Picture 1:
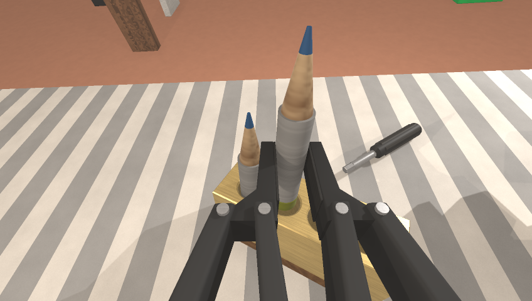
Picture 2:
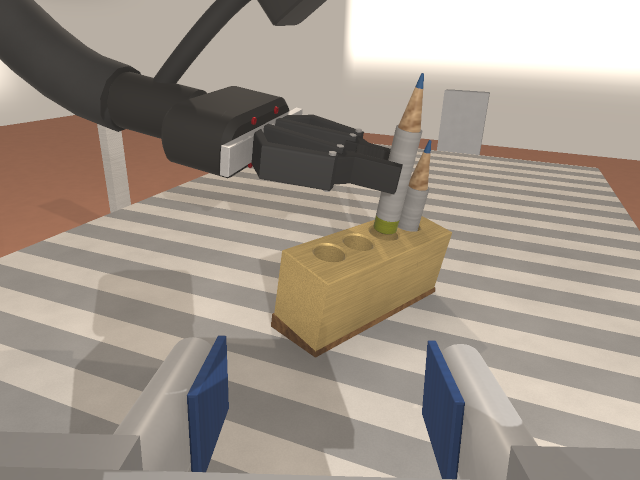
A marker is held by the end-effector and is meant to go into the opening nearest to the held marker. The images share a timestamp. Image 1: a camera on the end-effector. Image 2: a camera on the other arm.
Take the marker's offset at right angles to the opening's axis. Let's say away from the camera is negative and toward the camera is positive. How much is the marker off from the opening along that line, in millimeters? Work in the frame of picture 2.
-1 mm
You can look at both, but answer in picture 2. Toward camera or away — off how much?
1 mm away from the camera.
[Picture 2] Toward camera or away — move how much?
1 mm toward the camera.
